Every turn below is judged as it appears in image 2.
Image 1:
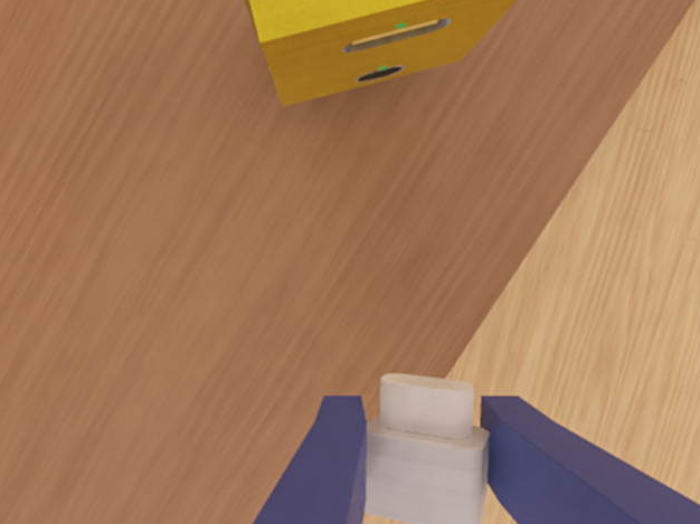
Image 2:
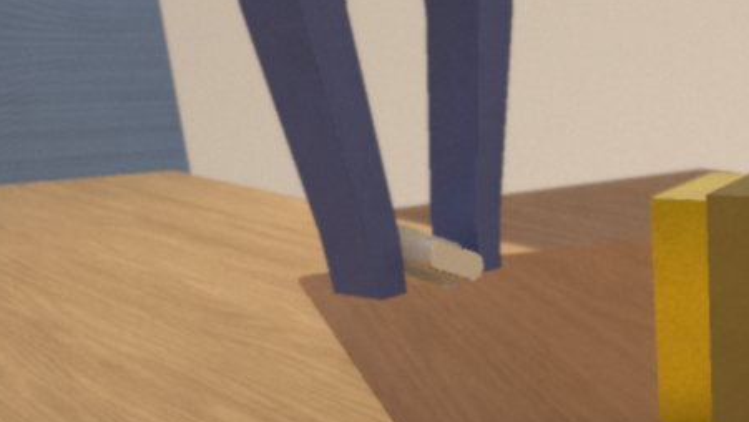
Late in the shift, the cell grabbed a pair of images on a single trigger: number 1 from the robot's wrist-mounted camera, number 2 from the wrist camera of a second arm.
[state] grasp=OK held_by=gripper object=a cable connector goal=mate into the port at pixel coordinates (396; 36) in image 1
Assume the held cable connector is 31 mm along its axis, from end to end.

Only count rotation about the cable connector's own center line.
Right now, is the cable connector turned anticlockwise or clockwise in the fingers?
Clockwise
